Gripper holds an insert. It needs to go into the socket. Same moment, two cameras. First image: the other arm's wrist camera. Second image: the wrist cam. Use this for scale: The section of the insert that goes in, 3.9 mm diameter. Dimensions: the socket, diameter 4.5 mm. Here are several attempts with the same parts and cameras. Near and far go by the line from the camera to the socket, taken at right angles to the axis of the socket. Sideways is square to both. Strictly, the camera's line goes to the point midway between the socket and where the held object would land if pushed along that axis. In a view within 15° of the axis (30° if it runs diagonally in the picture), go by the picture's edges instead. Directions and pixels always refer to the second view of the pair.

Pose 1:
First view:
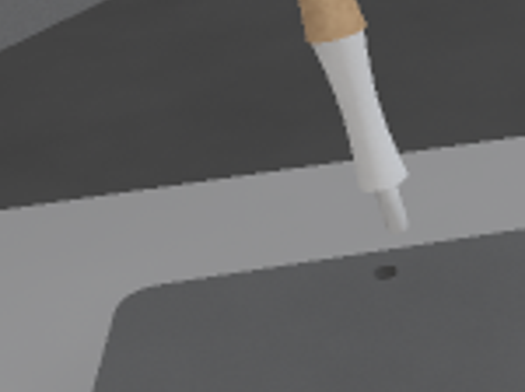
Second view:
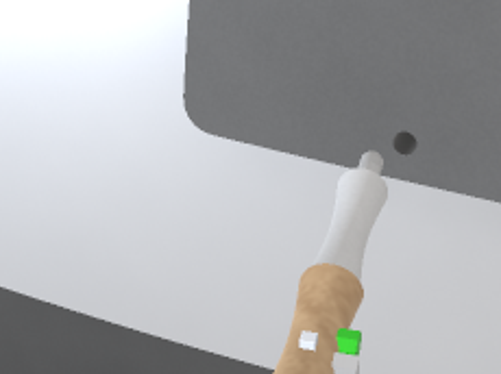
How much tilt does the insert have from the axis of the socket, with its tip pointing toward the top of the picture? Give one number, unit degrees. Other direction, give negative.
9

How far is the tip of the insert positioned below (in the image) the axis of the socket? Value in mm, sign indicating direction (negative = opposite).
0
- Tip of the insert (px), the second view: [372, 159]
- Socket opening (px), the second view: [405, 143]
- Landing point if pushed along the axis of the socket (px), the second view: [385, 141]
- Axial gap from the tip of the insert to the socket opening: 8 mm

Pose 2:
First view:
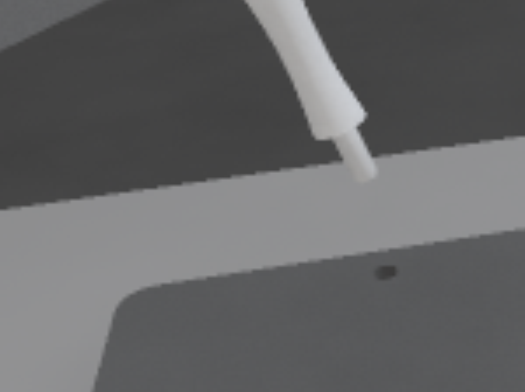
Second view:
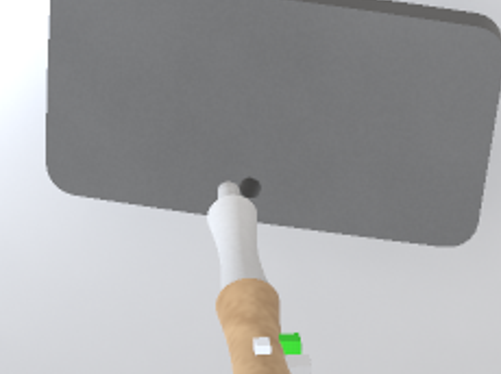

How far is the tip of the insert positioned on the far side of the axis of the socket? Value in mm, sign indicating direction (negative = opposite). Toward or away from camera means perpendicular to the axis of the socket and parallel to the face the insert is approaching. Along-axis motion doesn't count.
-9
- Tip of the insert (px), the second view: [228, 190]
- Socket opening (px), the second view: [250, 188]
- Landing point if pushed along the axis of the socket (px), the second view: [251, 141]
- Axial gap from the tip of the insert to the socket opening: 25 mm

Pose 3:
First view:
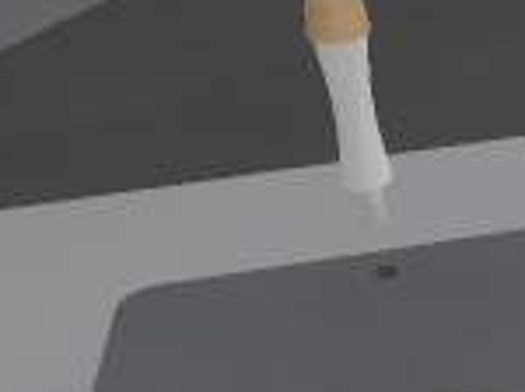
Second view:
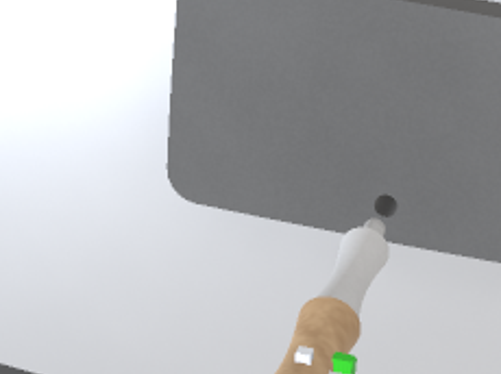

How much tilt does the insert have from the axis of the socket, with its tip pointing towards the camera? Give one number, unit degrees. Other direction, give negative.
0

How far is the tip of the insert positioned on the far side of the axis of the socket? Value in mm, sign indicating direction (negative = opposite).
0
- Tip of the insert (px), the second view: [375, 227]
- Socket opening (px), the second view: [385, 205]
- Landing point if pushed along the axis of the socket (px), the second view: [385, 205]
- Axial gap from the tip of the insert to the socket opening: 9 mm

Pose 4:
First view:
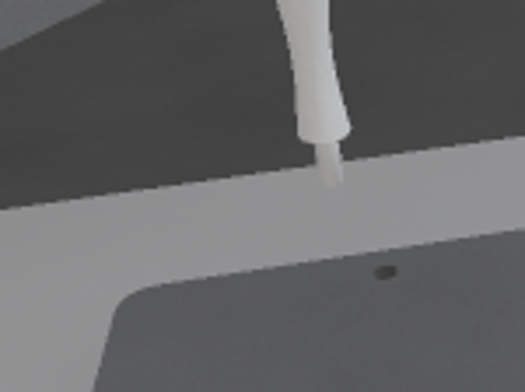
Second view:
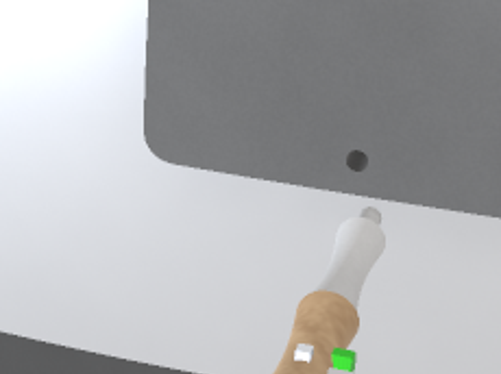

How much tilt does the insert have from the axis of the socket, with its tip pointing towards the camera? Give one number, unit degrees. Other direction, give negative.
0
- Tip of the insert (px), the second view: [371, 215]
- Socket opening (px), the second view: [357, 161]
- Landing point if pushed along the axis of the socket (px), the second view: [385, 171]
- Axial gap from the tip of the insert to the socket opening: 19 mm
